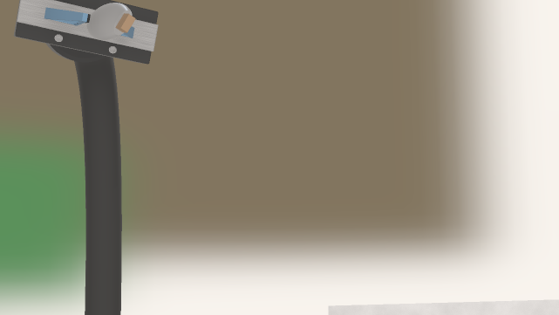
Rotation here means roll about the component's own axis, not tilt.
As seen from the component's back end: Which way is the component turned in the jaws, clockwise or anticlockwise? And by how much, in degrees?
anticlockwise, 21 degrees
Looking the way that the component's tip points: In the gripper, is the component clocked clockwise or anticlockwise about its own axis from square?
anticlockwise
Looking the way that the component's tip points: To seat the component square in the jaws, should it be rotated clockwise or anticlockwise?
clockwise
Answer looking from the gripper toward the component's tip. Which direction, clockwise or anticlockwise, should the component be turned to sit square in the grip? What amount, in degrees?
clockwise, 21 degrees
